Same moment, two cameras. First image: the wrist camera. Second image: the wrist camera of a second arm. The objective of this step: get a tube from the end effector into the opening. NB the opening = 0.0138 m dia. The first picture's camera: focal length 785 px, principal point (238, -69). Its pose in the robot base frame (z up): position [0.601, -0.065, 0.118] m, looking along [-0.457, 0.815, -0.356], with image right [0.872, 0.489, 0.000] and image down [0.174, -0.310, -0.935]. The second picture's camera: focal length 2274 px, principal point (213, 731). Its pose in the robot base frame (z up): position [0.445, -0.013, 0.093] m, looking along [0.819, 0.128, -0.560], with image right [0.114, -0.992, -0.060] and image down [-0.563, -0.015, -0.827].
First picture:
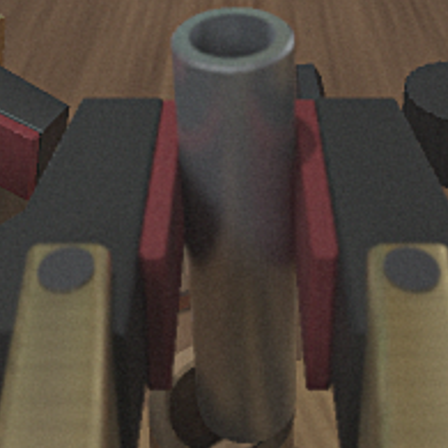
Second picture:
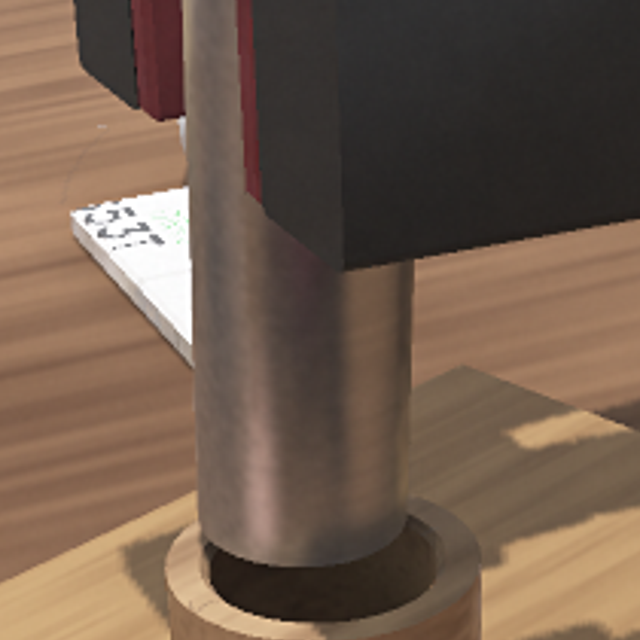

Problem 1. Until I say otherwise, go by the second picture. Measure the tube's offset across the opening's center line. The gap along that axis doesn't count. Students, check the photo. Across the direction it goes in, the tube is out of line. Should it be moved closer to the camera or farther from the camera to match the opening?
Closer

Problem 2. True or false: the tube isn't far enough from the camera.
False

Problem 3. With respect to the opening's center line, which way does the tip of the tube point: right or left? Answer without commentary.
Left

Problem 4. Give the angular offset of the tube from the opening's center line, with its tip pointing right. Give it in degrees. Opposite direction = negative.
-2

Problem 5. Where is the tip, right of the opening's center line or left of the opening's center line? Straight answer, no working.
Left
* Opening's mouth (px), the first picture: (221, 401)
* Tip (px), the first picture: (246, 394)
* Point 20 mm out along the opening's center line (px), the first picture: (220, 281)
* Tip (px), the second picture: (302, 513)
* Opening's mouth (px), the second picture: (322, 558)
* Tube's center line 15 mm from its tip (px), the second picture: (302, 283)
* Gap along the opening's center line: 1 mm
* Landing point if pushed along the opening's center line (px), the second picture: (303, 534)
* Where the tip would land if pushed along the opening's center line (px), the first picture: (246, 403)

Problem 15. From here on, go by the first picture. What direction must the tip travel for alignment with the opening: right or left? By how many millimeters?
Left, 3 mm

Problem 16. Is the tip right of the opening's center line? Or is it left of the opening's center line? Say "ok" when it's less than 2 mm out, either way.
Right
